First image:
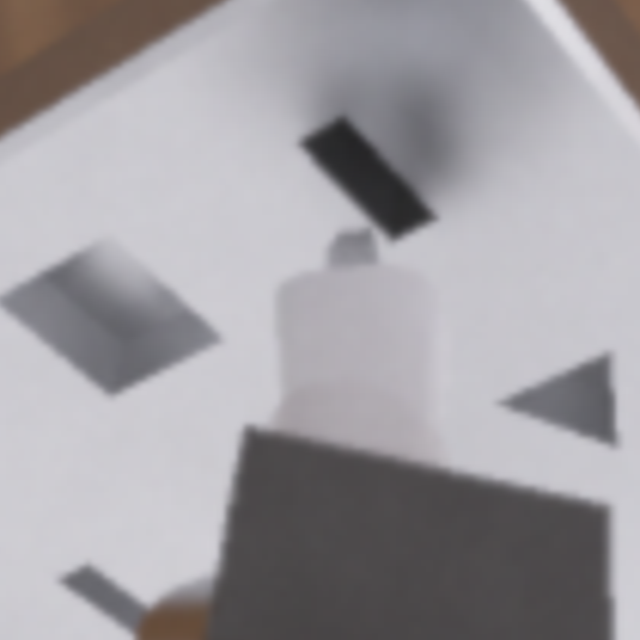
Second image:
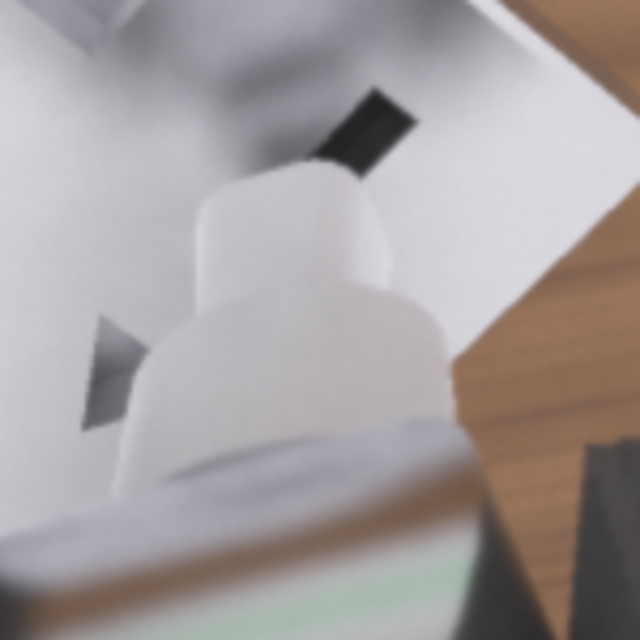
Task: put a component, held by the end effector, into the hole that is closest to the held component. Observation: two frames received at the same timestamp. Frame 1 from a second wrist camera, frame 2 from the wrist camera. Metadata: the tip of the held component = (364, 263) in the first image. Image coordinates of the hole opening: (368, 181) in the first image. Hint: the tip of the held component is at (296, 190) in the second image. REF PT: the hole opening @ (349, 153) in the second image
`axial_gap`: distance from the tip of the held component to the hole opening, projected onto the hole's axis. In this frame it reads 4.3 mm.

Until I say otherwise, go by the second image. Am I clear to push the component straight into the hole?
Not yet. Tilt the component's back end 2 degrees right and 5 degrees to the near side, pivoting on its tip. Turn it 29 degrees counterclockwise, as seen from its back end. Move the component 4.4 mm right and 0.6 mm to the near side. Then guide it straight in.
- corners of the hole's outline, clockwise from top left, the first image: (300, 143), (343, 118), (434, 218), (392, 240)
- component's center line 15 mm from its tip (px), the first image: (361, 412)
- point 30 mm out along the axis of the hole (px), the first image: (330, 473)
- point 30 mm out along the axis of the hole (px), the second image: (372, 390)
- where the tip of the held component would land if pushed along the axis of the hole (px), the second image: (295, 163)
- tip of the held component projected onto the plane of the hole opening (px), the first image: (369, 225)
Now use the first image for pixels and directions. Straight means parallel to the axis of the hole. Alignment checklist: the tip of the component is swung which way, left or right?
left
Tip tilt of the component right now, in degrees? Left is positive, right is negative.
+5°
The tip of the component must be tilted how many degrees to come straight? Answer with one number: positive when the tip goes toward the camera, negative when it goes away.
-3°
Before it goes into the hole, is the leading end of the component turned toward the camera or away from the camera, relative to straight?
toward
